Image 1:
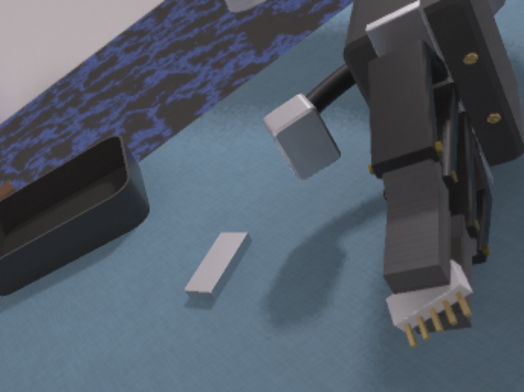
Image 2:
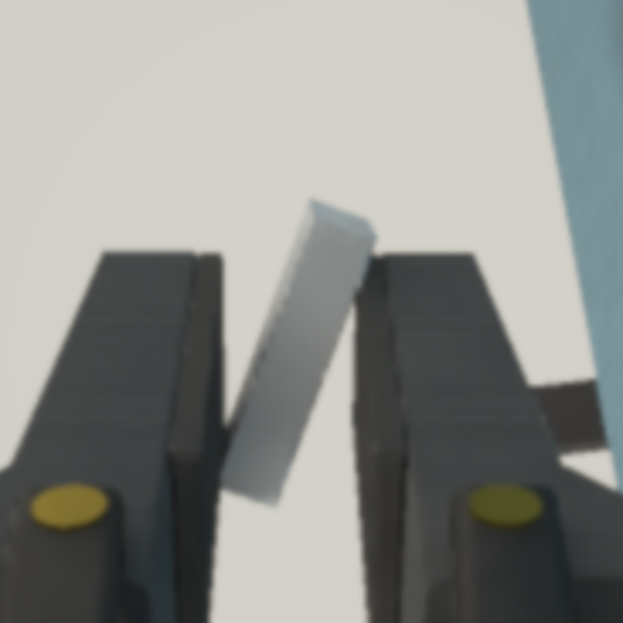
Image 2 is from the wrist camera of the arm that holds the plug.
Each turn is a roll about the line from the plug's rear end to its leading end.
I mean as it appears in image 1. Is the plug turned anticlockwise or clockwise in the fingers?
Anticlockwise
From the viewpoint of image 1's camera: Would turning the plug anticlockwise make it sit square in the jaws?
No
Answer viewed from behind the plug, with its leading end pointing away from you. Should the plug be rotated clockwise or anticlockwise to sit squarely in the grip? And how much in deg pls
20° anticlockwise
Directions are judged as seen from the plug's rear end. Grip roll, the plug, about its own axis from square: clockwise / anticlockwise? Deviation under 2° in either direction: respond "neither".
Clockwise
